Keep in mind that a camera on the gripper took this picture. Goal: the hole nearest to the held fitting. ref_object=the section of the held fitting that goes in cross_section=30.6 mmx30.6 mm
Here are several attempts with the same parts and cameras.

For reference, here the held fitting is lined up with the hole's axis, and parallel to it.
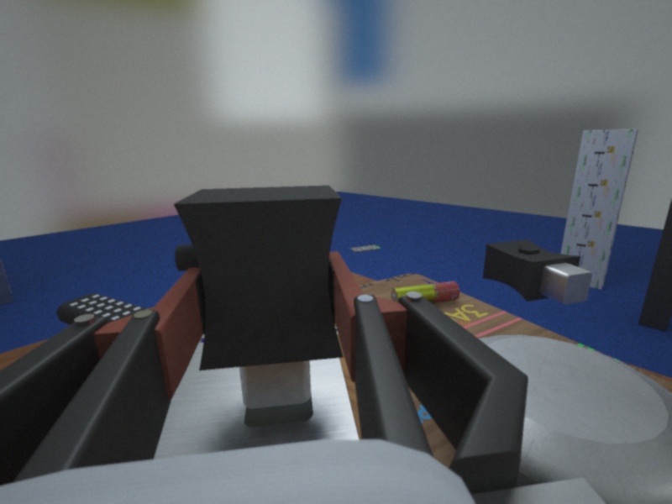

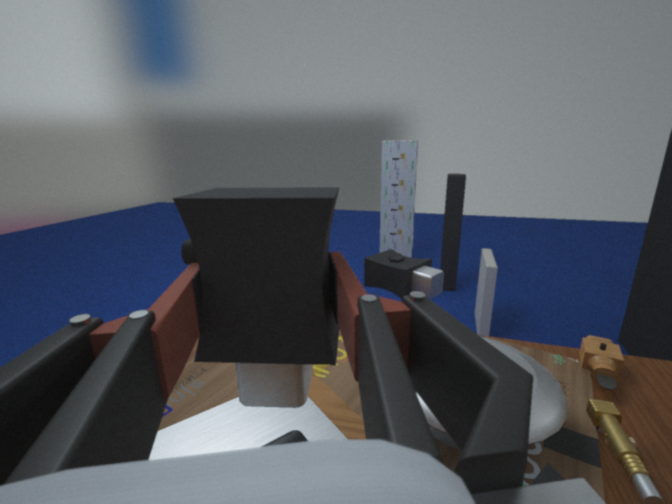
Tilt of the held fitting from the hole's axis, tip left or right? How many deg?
Left, 1°
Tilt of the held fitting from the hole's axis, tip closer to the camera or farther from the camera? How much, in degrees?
Closer, 2°
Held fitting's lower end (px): (278, 386)
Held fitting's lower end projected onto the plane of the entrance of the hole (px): (283, 458)
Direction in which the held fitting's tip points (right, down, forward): [0.01, 0.96, 0.27]

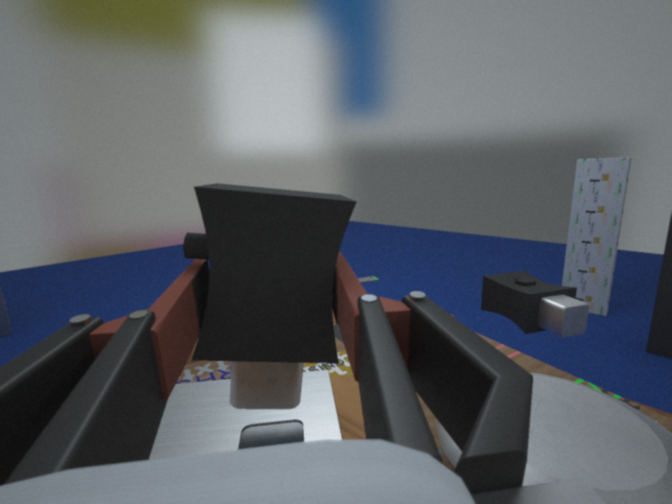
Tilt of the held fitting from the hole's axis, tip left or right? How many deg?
Left, 7°
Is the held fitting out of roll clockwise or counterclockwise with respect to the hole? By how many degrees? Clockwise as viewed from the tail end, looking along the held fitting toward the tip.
0°
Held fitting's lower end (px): (266, 389)
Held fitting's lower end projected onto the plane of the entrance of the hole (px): (270, 440)
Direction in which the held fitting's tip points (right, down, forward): [-0.10, 0.97, 0.21]

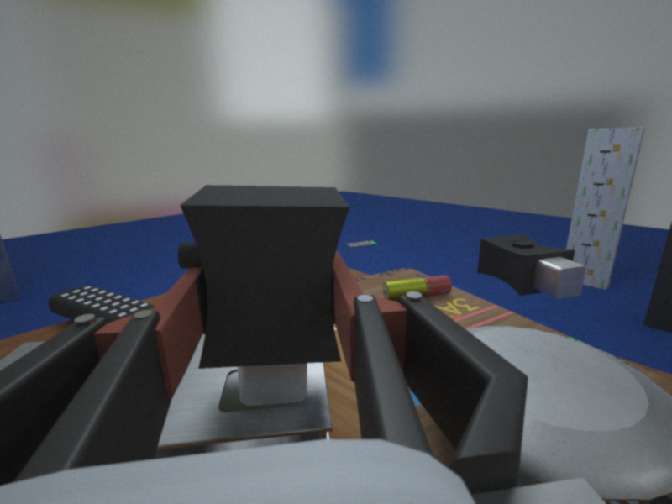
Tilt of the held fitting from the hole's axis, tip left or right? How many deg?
Left, 2°
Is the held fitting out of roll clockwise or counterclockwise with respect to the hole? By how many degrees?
Counterclockwise, 1°
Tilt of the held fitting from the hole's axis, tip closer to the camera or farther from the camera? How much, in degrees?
Farther, 3°
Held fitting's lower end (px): (274, 381)
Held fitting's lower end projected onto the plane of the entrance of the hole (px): (274, 384)
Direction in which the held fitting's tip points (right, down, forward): [-0.04, 0.94, 0.34]

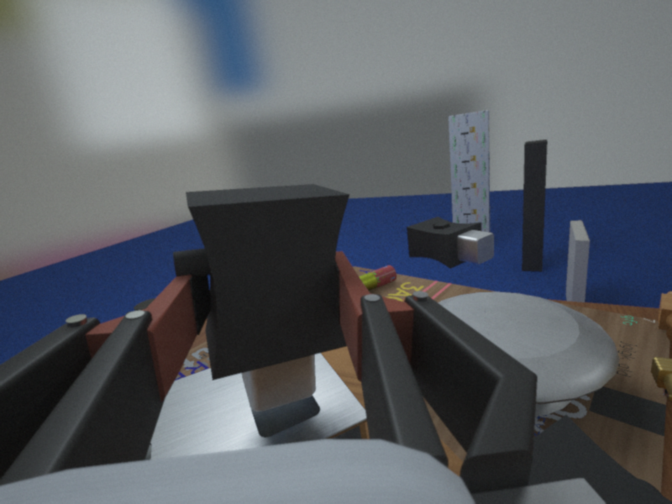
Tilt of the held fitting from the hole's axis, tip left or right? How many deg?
Left, 7°
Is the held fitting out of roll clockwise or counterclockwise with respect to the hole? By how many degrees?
Clockwise, 1°
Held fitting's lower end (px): (278, 384)
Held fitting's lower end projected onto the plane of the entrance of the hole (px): (285, 414)
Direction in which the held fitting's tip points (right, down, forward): [0.02, 0.96, 0.30]
